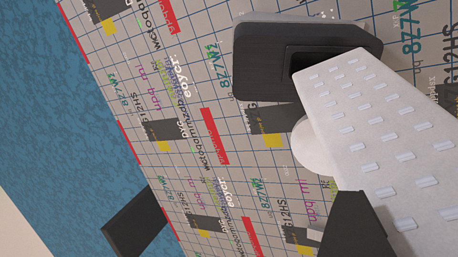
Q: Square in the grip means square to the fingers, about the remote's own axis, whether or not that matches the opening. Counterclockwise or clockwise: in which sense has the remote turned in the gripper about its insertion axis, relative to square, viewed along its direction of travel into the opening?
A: Counterclockwise

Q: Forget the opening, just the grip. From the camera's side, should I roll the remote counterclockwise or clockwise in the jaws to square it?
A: clockwise

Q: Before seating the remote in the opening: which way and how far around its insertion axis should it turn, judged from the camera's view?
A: clockwise 25.3°

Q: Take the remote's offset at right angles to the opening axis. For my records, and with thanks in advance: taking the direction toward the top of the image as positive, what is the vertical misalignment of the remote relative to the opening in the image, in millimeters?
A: +3 mm

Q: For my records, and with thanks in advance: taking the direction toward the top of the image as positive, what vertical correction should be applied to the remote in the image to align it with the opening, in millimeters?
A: -3 mm

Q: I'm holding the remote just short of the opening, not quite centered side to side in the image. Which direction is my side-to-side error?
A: Leftward.

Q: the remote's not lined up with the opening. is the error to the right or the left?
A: to the left
